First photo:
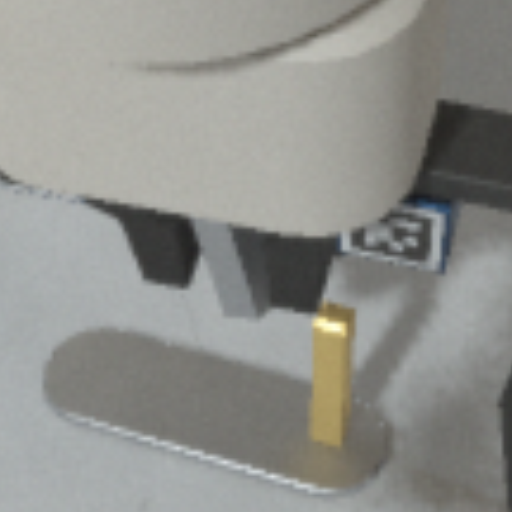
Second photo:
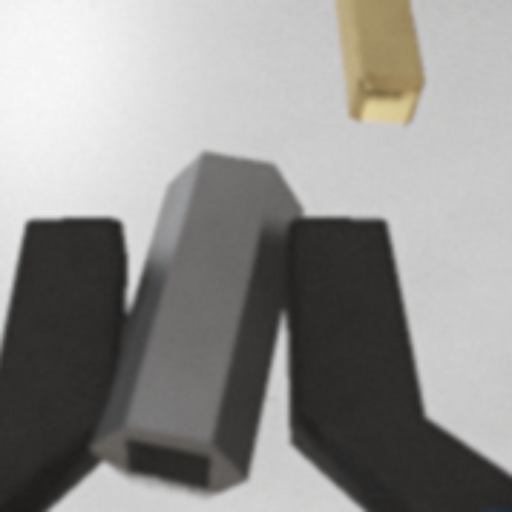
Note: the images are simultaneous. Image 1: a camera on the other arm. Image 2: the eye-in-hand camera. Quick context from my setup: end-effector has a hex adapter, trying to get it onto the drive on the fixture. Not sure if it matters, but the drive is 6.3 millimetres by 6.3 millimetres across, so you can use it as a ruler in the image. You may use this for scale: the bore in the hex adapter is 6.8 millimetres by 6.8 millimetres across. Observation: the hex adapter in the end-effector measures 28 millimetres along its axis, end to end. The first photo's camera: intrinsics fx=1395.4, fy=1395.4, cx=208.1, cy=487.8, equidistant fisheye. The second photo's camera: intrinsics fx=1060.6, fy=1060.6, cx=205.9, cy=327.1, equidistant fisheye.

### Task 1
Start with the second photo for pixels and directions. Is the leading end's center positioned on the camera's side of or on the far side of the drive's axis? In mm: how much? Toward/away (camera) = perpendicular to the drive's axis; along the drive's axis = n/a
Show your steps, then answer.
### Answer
The second photo: leading end at [236, 193], drive at [387, 107]
The first photo: leading end at [251, 296], drive at [334, 313]
Let g be the gap along the axis, d the offset away from the second photo's camera, and s the offset to the right in the second photo
s ≈ -14.7 mm
In the second photo it looks 5.9 mm out along the axis: 0.74 g + 0.67 d + 0.07 s = 5.9
In the first photo it looks 2.5 mm out along the axis: 0.63 g - 0.77 d - 0.06 s = 2.5
Solving: g = 6.5 mm, d = 3.2 mm
Answer: Far side, 3.2 mm
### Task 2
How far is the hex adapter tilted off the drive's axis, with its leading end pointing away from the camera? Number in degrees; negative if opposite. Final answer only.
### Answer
3
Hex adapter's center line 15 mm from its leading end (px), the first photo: [232, 236]
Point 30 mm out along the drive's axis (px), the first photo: [339, 199]
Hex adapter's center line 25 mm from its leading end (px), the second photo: [176, 432]
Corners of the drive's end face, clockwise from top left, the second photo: [365, 85], [421, 90], [408, 127], [355, 123]
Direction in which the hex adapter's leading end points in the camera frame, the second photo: [0.21, -0.83, 0.52]
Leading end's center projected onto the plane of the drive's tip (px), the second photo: [235, 141]
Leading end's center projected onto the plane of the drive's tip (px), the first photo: [252, 318]
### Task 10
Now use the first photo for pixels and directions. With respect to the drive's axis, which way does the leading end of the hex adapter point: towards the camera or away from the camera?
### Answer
Towards
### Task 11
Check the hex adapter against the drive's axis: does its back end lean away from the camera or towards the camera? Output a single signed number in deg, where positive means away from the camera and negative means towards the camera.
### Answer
4
